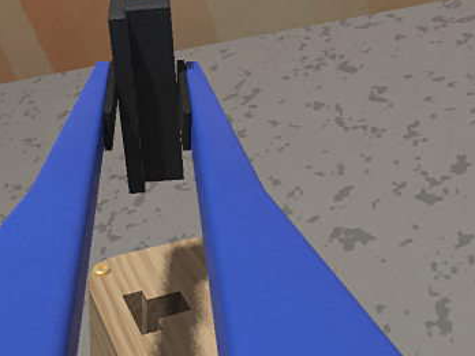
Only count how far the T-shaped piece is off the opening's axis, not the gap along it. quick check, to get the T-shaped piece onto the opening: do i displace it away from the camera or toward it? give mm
toward the camera, 2 mm
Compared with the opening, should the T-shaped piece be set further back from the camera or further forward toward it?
Further forward
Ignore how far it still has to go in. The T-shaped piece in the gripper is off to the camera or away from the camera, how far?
Away from the camera, 2 mm.
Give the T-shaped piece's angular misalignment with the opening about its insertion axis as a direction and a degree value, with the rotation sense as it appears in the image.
clockwise 21 deg
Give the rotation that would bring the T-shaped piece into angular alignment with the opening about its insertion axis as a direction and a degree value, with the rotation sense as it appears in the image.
anticlockwise 21 deg
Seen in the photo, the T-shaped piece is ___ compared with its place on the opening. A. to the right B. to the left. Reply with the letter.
B
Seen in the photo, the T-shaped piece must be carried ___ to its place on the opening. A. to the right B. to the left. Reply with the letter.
A
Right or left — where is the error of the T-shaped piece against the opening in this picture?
Left
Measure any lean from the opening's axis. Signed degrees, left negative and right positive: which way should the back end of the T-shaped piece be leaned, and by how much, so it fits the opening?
+5°
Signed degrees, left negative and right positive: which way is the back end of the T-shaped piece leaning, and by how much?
-5°
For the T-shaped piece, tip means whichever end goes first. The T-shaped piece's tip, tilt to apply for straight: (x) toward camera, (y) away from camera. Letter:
x
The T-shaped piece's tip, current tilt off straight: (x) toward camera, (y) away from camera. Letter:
y
